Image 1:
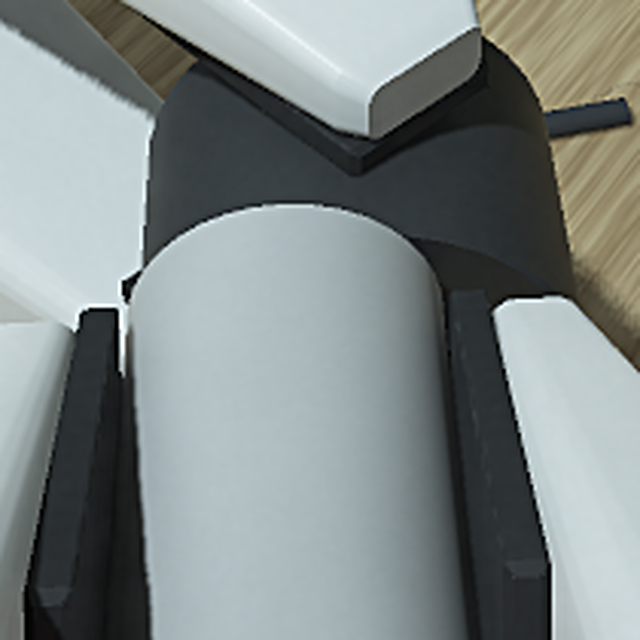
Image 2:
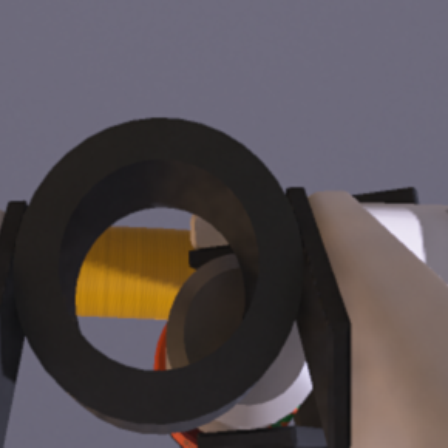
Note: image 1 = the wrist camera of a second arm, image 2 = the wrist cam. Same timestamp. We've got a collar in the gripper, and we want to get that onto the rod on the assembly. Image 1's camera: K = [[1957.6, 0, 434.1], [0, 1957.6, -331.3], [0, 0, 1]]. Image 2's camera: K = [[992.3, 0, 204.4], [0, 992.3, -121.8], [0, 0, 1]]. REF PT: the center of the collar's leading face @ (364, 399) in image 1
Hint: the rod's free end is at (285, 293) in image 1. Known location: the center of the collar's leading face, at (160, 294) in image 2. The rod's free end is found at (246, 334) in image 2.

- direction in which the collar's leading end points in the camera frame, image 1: [0.08, 0.49, -0.87]
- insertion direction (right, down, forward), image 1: [0.08, 0.49, -0.87]
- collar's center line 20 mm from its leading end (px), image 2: (159, 260)
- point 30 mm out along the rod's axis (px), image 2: (269, 289)
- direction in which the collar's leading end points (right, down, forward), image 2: [-0.03, 0.52, 0.85]
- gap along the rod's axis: 0.2 mm
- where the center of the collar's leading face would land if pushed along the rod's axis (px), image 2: (160, 294)
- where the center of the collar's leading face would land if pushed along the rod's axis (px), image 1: (364, 401)
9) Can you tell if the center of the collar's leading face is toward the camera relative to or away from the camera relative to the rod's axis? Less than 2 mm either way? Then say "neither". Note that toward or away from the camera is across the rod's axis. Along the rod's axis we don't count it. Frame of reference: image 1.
away
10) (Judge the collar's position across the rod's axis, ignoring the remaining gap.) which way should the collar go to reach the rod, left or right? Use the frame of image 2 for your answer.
right
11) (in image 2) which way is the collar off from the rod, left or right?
left
